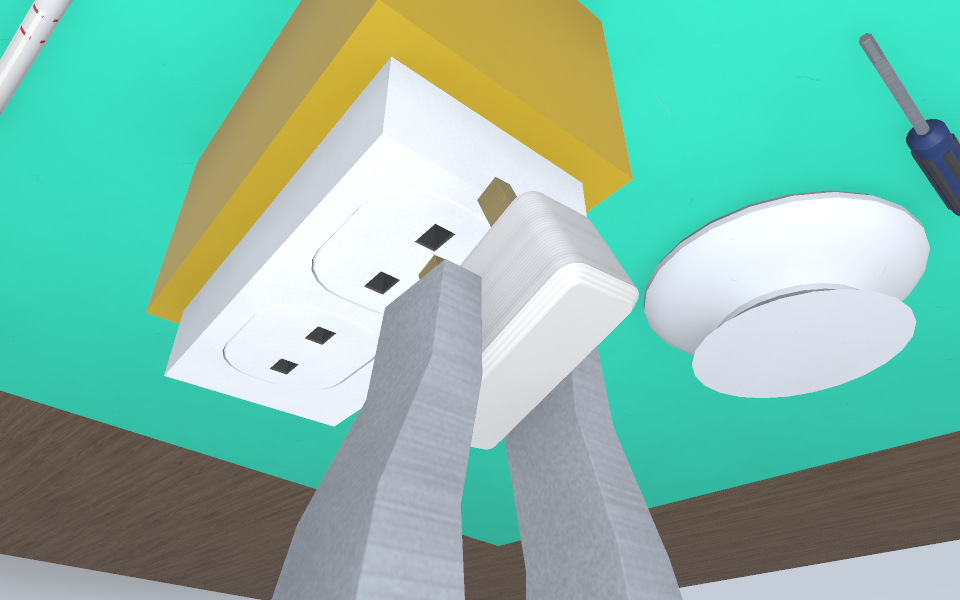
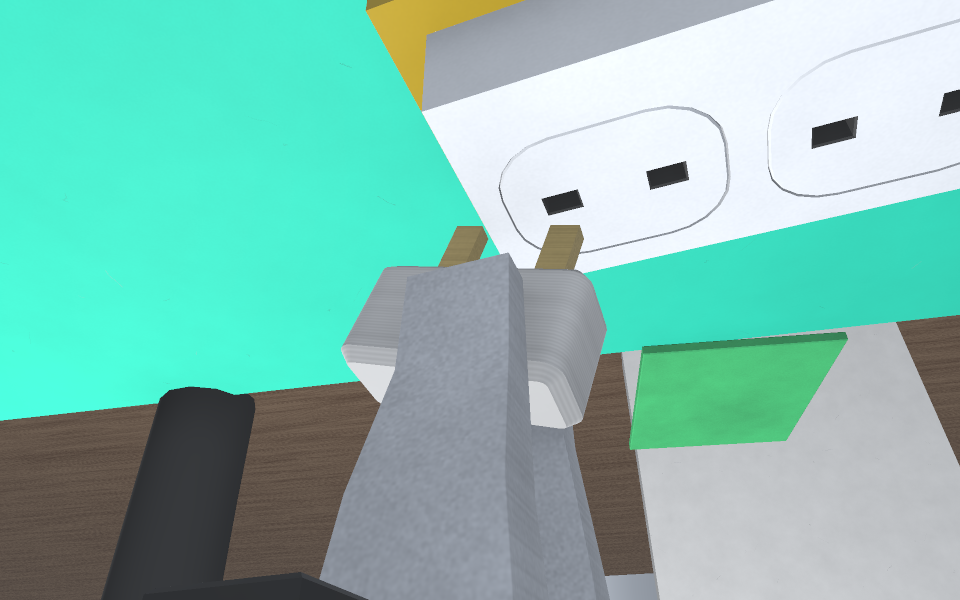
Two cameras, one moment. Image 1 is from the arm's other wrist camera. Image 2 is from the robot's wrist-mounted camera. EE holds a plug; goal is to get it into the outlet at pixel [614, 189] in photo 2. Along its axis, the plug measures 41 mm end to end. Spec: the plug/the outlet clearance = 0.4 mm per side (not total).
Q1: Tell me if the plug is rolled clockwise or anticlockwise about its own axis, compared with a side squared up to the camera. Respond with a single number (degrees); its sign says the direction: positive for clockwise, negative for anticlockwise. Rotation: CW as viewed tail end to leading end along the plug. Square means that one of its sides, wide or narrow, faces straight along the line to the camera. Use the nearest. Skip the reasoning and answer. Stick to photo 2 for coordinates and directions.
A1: -32
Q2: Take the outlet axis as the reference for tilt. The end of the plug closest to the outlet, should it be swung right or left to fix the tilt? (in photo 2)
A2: It should be swung left.
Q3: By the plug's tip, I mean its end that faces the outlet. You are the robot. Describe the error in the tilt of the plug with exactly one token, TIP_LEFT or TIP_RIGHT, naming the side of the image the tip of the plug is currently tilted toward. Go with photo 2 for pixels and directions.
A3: TIP_RIGHT
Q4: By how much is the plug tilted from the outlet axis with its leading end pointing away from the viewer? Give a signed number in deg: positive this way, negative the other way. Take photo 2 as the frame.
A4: 4
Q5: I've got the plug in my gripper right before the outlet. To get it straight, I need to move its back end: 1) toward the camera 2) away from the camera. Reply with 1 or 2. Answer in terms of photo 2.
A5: 2
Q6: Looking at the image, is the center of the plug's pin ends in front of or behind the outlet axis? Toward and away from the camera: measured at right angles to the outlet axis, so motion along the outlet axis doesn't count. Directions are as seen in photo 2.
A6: behind
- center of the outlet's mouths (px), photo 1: [407, 261]
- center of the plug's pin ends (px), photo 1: [461, 229]
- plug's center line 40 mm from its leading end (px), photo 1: [526, 370]
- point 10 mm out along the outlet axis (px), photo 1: [404, 295]
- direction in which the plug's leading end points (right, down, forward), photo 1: [-0.30, -0.68, 0.67]
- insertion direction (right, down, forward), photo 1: [-0.01, -0.82, 0.58]
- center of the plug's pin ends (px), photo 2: [519, 230]
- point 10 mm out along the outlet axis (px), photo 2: [620, 225]
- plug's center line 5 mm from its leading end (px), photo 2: [512, 247]
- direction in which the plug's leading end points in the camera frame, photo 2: [0.32, -0.77, 0.55]
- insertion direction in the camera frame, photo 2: [-0.01, -0.82, 0.58]
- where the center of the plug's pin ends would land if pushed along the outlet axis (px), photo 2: [518, 214]
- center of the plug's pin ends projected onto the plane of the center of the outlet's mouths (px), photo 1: [461, 214]
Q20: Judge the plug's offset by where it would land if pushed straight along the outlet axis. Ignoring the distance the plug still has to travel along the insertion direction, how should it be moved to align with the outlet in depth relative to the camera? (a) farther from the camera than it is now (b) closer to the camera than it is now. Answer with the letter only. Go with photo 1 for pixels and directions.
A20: a
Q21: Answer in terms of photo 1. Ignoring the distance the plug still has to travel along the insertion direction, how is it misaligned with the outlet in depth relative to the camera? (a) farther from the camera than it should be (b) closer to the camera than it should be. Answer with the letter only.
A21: b
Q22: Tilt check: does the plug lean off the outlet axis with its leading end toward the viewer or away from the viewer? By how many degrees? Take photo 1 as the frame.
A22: away, 11 deg
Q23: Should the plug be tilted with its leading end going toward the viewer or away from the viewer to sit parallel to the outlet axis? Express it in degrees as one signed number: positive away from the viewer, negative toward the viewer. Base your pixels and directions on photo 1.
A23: -11
